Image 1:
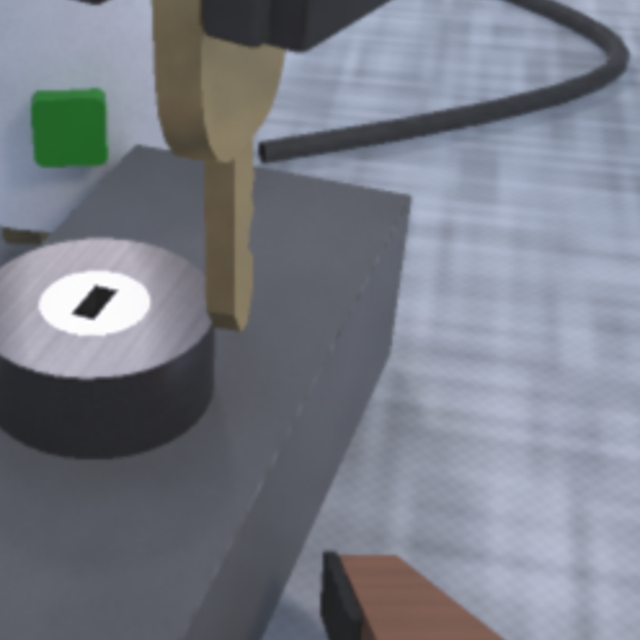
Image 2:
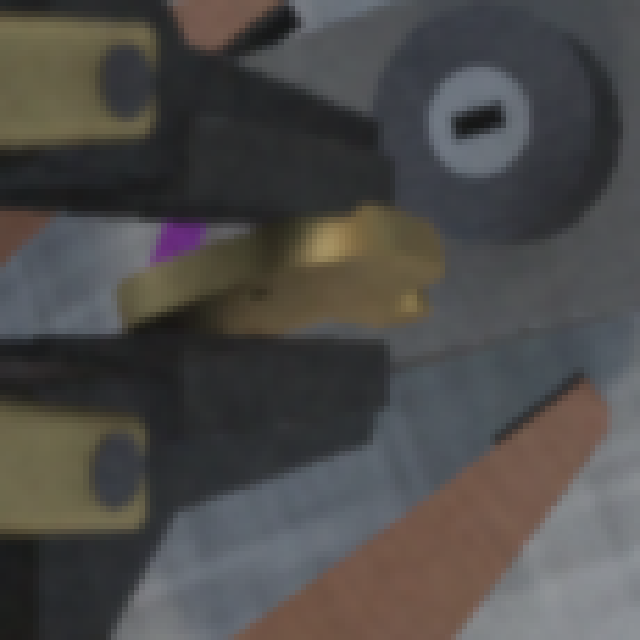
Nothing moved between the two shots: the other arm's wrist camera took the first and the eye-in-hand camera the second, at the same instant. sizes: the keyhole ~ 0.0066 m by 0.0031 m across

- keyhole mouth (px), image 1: (94, 302)
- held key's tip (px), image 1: (230, 325)
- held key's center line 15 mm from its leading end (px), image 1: (229, 180)
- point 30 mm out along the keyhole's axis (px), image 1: (82, 48)
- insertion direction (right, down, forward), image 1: [0.03, 0.81, 0.59]
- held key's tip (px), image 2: (413, 309)
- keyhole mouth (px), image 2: (478, 121)
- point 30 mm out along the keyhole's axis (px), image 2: (357, 85)
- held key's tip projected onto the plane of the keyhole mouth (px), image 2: (444, 307)
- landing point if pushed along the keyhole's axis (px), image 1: (228, 392)

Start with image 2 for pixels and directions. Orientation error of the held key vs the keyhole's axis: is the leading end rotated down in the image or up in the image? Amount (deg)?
5 deg down

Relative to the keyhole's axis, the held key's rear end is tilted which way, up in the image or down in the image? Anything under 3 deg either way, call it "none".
up

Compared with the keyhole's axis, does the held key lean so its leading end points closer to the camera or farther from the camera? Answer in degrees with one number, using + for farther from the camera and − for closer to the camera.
3

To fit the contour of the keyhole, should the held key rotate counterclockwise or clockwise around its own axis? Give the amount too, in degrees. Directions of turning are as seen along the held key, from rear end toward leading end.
3 deg clockwise

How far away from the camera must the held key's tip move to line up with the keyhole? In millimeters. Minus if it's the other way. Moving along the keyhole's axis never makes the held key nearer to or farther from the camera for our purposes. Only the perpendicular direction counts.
-1.3

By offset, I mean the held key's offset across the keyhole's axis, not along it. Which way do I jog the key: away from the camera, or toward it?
toward

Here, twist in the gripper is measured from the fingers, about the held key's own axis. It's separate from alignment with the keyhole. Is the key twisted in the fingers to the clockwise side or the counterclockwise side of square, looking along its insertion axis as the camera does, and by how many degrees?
the counterclockwise side, 18 degrees

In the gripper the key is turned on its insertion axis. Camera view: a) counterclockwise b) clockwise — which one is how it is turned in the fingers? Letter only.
a

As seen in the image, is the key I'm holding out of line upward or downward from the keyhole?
downward

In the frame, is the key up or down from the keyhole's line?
It's down from the line in the frame.
